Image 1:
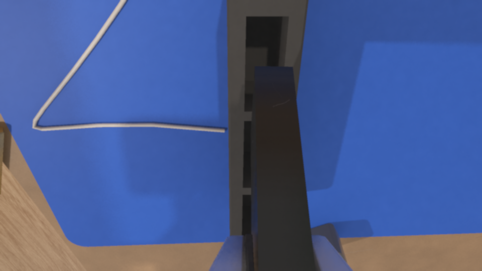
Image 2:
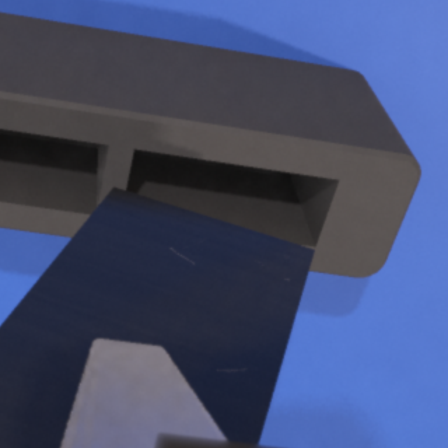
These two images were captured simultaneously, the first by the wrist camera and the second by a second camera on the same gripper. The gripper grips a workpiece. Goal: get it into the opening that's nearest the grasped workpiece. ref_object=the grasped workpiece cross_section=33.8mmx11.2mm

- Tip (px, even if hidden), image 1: x=269, y=102
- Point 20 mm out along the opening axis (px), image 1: x=269, y=94
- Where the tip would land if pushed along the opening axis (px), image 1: x=265, y=81
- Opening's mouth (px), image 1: x=264, y=68
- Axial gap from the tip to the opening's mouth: 15.6 mm
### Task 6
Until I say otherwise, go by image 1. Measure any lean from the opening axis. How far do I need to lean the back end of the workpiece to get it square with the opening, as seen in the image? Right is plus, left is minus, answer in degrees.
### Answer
5°
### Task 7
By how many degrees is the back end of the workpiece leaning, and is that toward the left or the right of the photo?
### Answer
5°, toward the left.
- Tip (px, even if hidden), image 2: x=205, y=245
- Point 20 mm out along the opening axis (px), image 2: x=242, y=261
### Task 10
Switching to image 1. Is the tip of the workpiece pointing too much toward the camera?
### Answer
Yes
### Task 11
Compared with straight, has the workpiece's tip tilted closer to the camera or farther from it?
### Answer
Closer to the camera.
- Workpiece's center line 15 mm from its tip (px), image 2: x=182, y=289
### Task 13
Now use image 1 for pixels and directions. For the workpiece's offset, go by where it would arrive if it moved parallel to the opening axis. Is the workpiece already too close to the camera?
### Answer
No
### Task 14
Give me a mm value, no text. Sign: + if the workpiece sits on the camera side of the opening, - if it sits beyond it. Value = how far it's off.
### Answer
-5.5
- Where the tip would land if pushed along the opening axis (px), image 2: x=197, y=198
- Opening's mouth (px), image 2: x=228, y=199
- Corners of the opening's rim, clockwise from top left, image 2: x=134, y=148, x=339, y=180, x=315, y=247, x=120, y=218
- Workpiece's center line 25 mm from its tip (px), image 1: x=272, y=167
